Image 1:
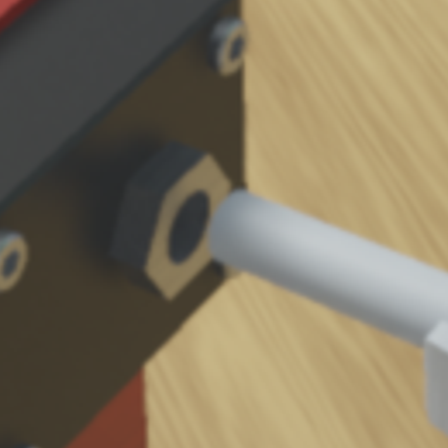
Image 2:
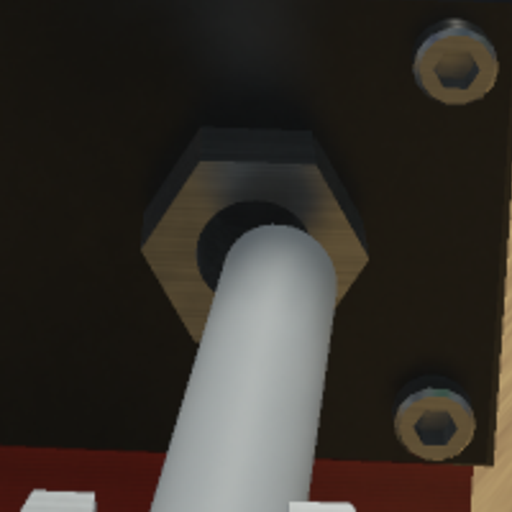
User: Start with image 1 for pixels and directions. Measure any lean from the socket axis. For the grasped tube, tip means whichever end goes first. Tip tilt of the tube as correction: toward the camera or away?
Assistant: As correction, the tip should be tilted 11° toward the camera.

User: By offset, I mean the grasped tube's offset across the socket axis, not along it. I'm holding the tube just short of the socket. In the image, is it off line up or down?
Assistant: up

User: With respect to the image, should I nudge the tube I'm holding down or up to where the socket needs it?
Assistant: down
